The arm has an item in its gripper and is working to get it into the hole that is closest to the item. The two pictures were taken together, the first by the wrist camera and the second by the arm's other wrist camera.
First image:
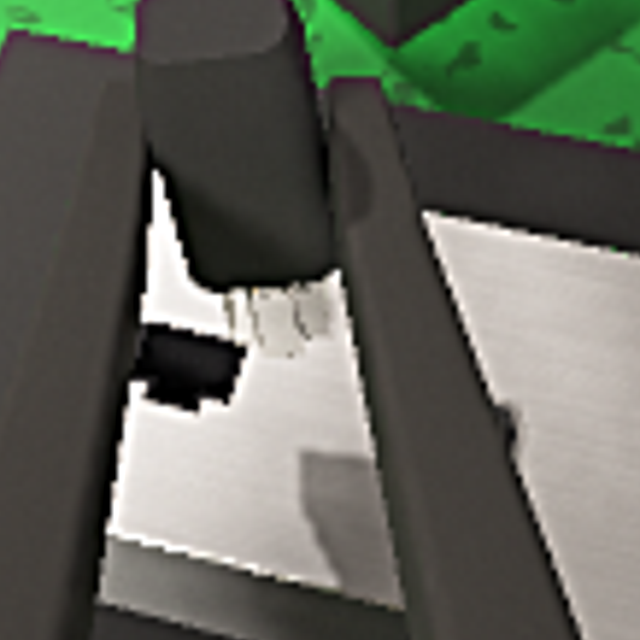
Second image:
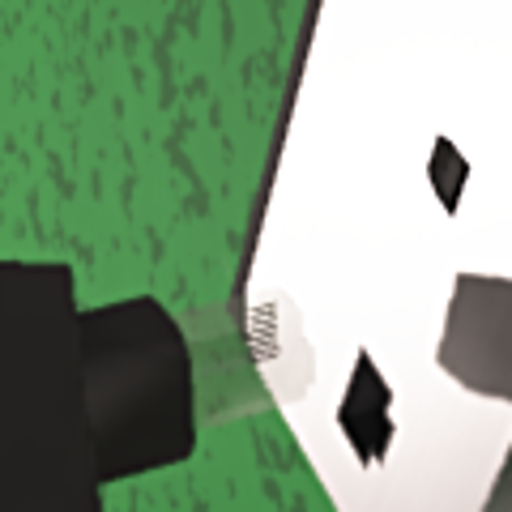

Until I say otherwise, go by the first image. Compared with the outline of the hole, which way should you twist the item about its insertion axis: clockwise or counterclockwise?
Twist it clockwise.
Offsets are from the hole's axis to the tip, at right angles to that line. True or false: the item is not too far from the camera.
True
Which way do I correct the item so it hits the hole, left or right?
left
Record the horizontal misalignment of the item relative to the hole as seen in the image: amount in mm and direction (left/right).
12 mm right
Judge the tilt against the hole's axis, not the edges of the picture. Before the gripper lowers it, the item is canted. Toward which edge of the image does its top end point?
Left
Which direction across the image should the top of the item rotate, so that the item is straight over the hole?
Right
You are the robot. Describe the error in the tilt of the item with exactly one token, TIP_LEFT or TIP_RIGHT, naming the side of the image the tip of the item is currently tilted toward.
TIP_RIGHT
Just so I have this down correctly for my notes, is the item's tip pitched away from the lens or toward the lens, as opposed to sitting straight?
Toward
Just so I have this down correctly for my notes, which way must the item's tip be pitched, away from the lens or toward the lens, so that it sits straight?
Away
